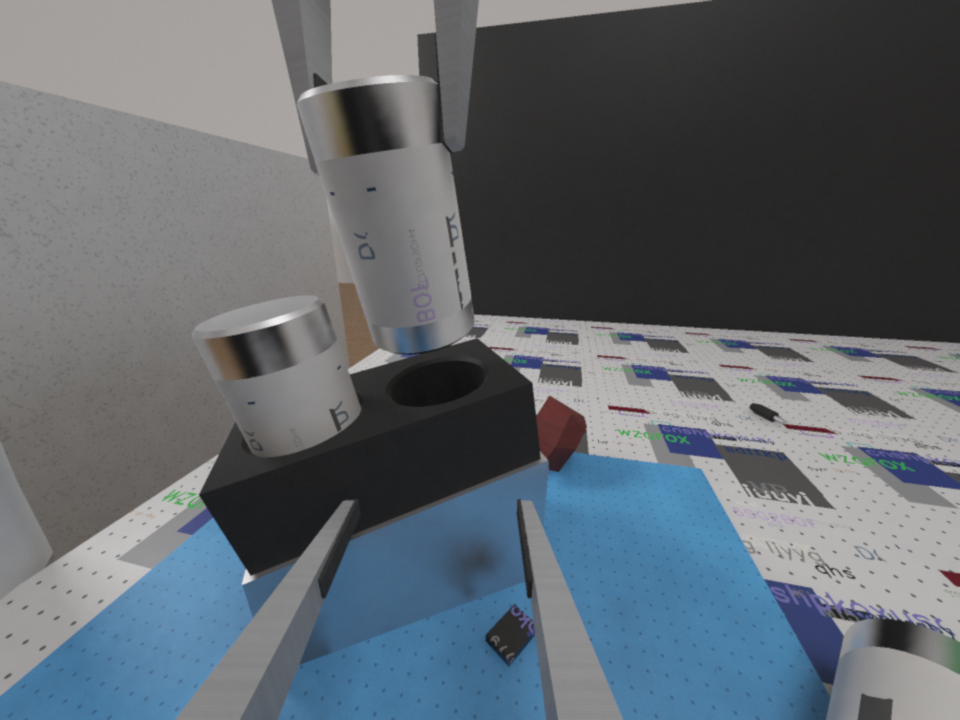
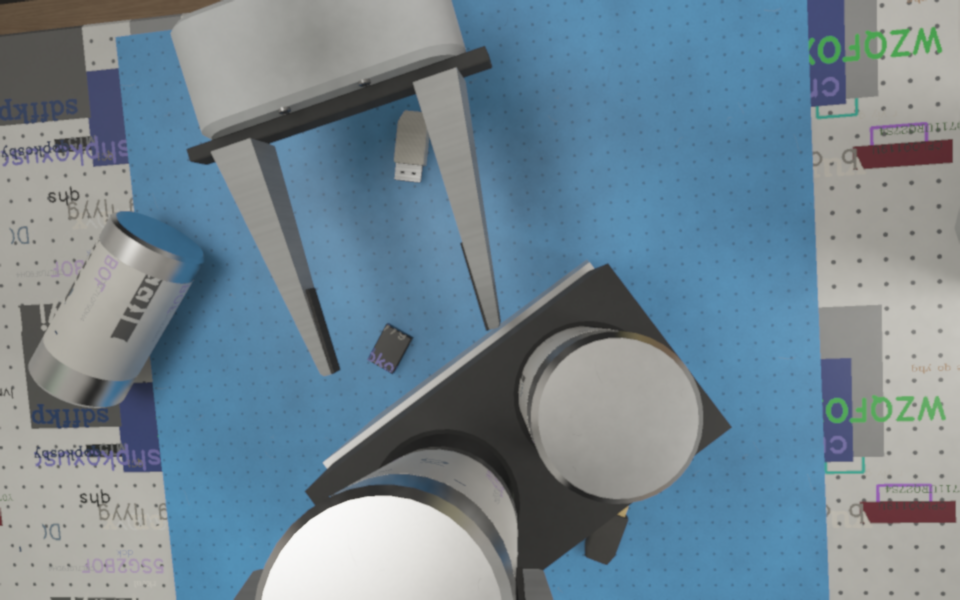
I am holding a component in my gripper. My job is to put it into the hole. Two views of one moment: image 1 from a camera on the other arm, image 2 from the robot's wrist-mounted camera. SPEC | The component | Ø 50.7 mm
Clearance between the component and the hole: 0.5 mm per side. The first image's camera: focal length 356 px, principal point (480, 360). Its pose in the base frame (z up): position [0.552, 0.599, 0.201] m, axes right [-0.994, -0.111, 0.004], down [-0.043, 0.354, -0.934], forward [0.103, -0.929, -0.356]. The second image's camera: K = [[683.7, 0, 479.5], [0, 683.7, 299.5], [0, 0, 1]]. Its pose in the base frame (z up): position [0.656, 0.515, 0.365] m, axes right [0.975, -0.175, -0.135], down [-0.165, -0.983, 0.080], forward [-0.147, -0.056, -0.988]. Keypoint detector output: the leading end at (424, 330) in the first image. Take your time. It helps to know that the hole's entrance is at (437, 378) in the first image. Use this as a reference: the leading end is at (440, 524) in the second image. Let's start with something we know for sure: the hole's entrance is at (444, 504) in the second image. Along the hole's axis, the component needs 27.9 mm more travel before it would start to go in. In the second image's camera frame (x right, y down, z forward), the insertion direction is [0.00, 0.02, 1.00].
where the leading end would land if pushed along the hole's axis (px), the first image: (436, 379)
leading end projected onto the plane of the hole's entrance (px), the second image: (444, 501)
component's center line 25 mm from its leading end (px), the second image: (430, 541)
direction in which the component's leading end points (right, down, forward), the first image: [0.13, 0.85, 0.52]
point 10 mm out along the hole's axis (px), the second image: (443, 512)
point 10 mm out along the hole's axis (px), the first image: (433, 361)

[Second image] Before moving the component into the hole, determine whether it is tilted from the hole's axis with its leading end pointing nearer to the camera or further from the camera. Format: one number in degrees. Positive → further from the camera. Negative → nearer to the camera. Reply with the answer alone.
6

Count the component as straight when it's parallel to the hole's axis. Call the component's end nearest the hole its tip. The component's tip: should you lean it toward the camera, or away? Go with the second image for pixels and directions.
toward
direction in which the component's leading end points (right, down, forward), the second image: [0.06, 0.13, 0.99]

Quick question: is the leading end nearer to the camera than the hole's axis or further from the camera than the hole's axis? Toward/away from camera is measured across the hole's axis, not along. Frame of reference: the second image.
nearer

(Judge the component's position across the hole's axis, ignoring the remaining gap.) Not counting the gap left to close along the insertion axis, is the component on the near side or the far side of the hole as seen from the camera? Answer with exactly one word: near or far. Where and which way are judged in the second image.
near
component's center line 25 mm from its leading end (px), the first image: (413, 282)
